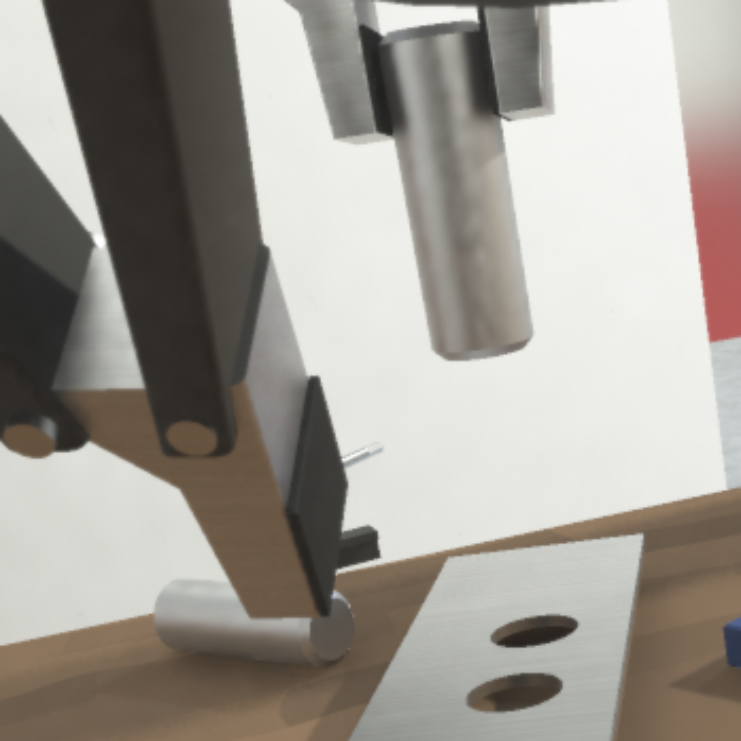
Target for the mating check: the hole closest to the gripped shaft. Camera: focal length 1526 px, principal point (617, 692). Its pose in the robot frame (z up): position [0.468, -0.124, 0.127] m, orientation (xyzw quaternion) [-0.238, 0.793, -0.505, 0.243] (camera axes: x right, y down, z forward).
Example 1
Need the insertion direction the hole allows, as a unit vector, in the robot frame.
[0.00, 0.00, -1.00]
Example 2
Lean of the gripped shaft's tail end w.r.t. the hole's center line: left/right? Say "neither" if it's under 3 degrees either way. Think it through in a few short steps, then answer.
Lower end at (484, 352)
50 mm back along its center line: (438, 73)
If it were straight, that would be at (435, 73)
The difference has a component of 3.0 px right
At about 5.58 px/mm, that's 3.0 / 5.58 = 0.5 mm
Its tail end leans asin(0.5 / 50) = 1° that way, so its lower end points left
Answer: neither
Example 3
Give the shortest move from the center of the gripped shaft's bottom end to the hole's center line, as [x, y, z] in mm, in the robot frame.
[1.1, 7.6, 0.0]
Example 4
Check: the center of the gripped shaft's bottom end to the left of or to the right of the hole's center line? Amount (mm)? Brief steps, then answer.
Lower end at (484, 352), hole at (514, 692)
Gap along the axis ≈ 68.0 mm
Pushed straight in, it lands at (542, 679)
Its miss has a component of 30.3 px right
Scale that way ≈ 4.85 px/mm
Offset = 30.3 / 4.85 = 6.2 mm
Answer: right, 6.2 mm
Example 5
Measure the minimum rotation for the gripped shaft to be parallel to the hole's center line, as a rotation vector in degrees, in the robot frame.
[-1, 0, 0]
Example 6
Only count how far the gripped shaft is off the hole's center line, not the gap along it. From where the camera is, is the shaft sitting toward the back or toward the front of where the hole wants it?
back
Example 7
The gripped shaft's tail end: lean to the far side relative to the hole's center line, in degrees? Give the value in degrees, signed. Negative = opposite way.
0
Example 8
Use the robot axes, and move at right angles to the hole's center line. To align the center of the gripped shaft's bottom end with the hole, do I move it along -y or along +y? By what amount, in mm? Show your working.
Move right ≈ -6.3 mm, along [-0.70, -0.72, 0.00]
Move to the far side ≈ -4.5 mm, along [0.72, -0.70, 0.00]
y: -6.3 × -0.72 + -4.5 × -0.7 = 7.7 mm
Answer: +y, 7.7 mm
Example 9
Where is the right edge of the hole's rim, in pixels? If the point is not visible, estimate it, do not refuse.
(562, 683)
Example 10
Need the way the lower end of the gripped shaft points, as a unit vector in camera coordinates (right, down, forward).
[0.13, 0.92, 0.37]
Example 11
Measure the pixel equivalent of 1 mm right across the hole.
4.9
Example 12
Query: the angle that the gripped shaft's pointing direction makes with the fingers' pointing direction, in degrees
5 degrees
